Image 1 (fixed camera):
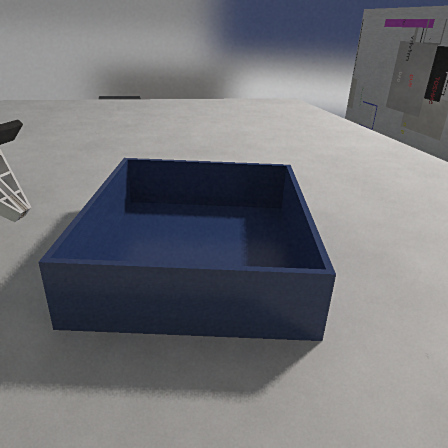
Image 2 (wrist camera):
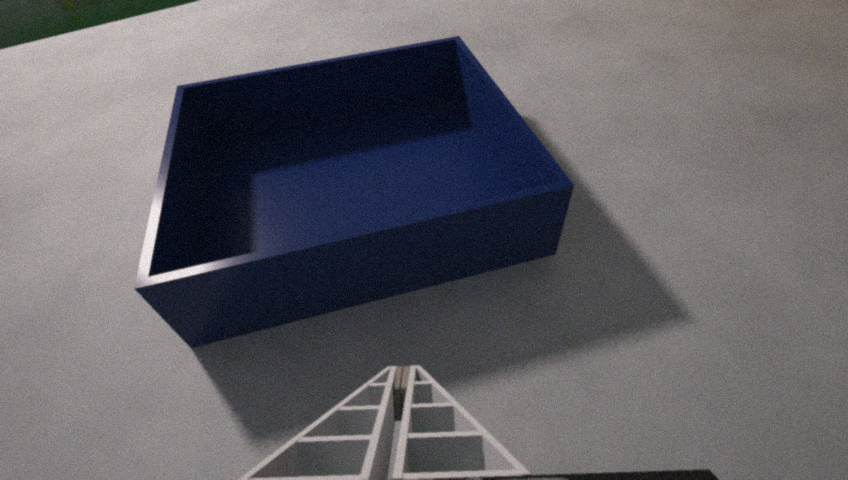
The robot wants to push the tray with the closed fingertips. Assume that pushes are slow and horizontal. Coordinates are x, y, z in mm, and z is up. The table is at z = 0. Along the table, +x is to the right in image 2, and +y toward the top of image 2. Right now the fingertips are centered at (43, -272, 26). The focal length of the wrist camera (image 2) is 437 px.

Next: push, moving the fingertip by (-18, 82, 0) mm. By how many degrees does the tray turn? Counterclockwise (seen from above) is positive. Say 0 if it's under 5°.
0

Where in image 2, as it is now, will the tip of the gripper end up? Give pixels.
(369, 207)
